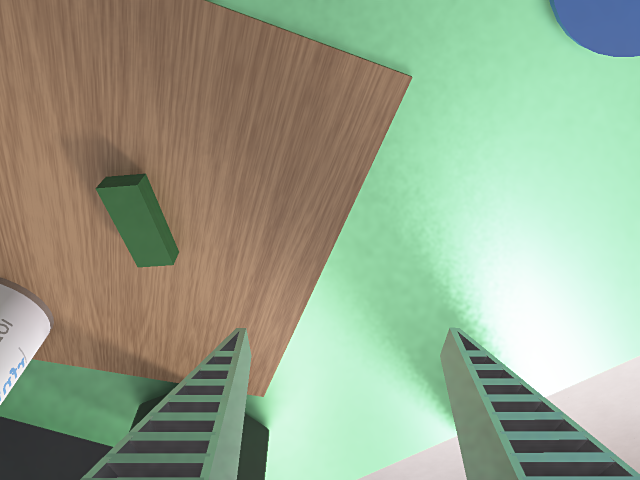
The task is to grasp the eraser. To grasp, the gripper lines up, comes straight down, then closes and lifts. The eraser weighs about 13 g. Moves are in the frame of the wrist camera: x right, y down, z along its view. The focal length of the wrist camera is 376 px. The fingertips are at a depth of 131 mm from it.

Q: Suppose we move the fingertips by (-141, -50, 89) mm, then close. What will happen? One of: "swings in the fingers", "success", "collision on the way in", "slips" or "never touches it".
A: collision on the way in

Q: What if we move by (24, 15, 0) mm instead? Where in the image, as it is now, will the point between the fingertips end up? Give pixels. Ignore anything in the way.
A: (414, 384)

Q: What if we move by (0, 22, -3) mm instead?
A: (347, 409)

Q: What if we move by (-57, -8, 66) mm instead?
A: (229, 291)

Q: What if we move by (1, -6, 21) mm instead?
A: (345, 312)

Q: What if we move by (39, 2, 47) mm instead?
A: (421, 320)
